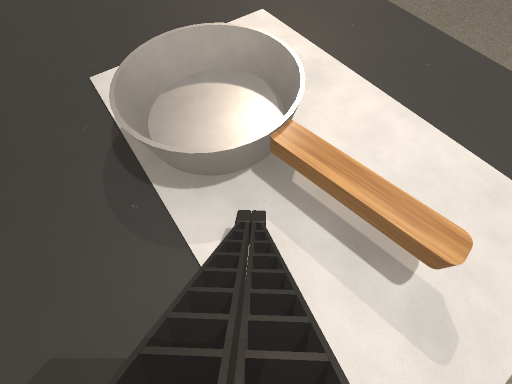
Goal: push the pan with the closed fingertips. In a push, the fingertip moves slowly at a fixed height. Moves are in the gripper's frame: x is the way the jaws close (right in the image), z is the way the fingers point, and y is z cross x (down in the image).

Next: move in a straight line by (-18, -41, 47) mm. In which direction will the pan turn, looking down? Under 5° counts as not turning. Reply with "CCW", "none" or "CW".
none
